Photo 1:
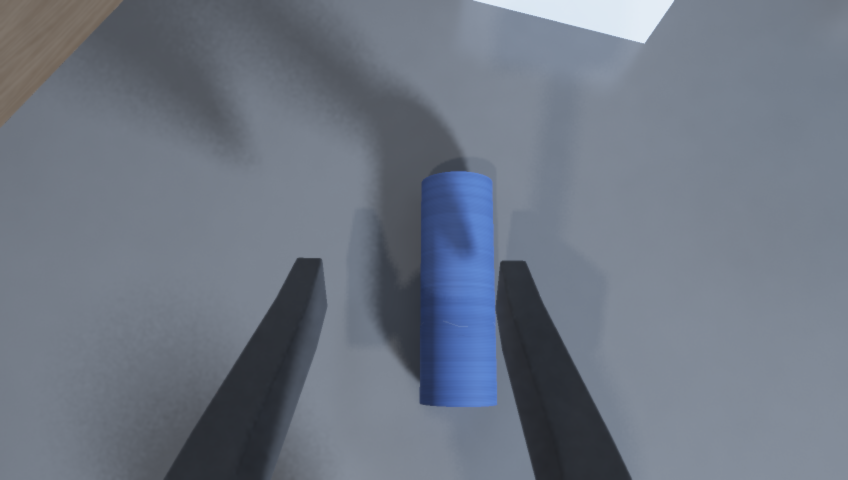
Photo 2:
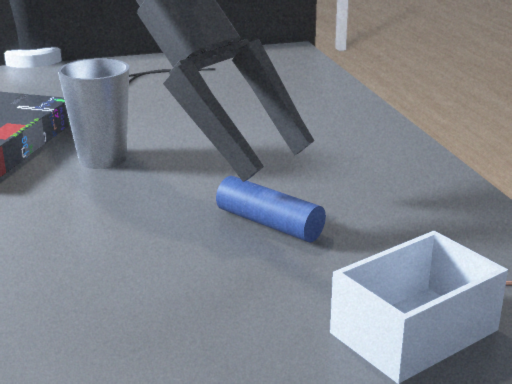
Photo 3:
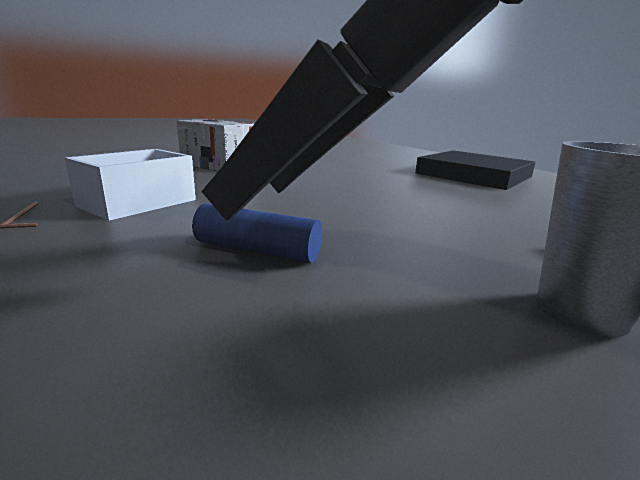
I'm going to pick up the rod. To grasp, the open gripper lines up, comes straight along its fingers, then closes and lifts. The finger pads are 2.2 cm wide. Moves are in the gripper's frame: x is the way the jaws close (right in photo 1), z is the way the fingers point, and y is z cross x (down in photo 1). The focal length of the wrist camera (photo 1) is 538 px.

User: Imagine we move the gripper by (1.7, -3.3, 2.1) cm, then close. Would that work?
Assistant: No

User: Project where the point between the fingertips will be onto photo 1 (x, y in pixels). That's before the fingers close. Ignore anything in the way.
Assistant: (461, 174)

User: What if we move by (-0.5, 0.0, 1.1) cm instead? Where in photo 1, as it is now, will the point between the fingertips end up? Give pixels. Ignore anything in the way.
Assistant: (397, 267)

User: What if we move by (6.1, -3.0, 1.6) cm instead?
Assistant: (586, 191)

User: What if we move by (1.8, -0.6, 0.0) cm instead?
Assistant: (464, 271)

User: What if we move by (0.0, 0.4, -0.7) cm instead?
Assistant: (410, 306)

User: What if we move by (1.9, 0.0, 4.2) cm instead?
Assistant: (459, 224)

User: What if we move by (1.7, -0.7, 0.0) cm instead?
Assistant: (458, 270)

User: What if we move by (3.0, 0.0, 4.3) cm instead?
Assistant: (484, 224)
